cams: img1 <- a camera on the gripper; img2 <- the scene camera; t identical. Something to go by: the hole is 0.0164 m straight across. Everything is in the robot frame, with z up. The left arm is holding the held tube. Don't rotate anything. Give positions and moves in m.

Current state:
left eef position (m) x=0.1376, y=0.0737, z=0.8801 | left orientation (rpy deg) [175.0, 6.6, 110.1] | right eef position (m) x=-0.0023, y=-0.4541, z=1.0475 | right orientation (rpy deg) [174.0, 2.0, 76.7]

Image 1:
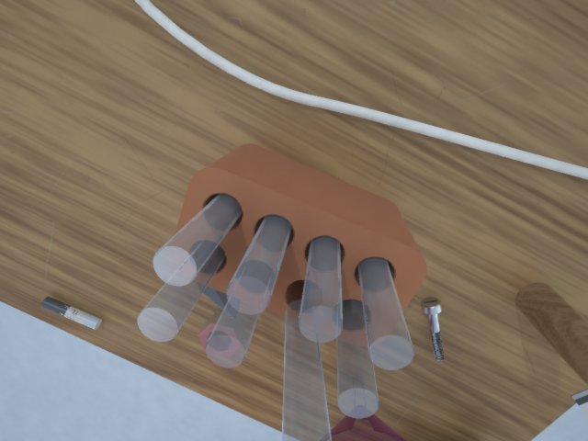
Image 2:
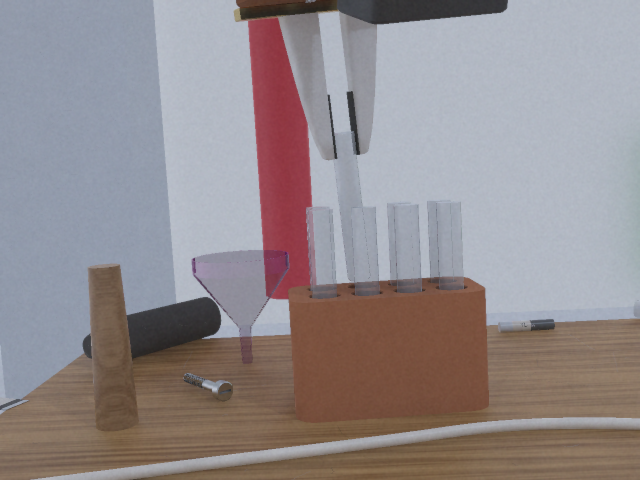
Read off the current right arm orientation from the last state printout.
[174.0, 2.0, 76.7]
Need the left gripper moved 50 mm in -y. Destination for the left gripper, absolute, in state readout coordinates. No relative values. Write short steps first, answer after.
Now at x=0.1376, y=0.0737, z=0.8801
Move by x=0.0000, y=-0.0500, z=0.0000
x: 0.1376 + 0.0000 = 0.1376
y: 0.0737 - 0.0500 = 0.0237
z: 0.8801 + 0.0000 = 0.8801
Answer: x=0.1376, y=0.0237, z=0.8801
